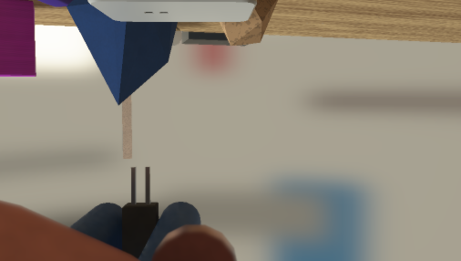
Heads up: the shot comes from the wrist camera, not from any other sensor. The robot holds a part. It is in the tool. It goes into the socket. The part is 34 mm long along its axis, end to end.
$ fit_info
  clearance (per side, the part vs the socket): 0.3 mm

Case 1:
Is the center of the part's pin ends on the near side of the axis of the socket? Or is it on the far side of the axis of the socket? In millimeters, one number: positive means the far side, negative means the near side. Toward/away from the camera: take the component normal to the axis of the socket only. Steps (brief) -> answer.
Leading end at [140, 166], socket at [156, 12]
Gap along the axis ≈ 36.9 mm
Pushed straight in, it lands at [138, 15]
Its miss has a component of 3.6 px to the far side
Scale that way ≈ 0.84 px/mm
Offset = 3.6 / 0.84 = 4.3 mm
So: 4.3
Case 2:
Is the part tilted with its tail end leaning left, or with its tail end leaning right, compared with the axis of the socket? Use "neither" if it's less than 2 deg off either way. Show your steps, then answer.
Leading end at [140, 166]
20 mm back along its center line: [141, 249]
If it were straight, that would be at [141, 246]
The difference has a component of 0.6 px left
At about 4.17 px/mm, that's 0.6 / 4.17 = 0.1 mm
Its tail end leans asin(0.1 / 20) = 0° that way
So: neither
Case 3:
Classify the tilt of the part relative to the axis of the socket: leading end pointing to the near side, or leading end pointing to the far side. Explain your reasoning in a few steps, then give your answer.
Leading end at [140, 166]
20 mm back along its center line: [141, 249]
If it were straight, that would be at [141, 246]
The difference has a component of 3.6 px to the near side
At about 1.7 px/mm, that's 3.6 / 1.7 = 2.1 mm
Its tail end leans asin(2.1 / 20) = 6° that way, so its leading end points to the far side
So: far side
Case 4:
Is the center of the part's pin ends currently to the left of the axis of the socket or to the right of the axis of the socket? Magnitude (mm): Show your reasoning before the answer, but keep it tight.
Leading end at [140, 166], socket at [156, 12]
Gap along the axis ≈ 36.9 mm
Pushed straight in, it lands at [138, 15]
Its miss has a component of 18.1 px left
Scale that way ≈ 4.3 px/mm
Offset = 18.1 / 4.3 = 4.2 mm
So: left, 4.2 mm
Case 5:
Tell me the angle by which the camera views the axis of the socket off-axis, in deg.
79 deg
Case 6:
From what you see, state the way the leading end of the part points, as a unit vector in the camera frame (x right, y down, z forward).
[-0.02, -1.00, 0.06]
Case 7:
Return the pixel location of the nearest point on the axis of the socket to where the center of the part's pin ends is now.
[158, 169]
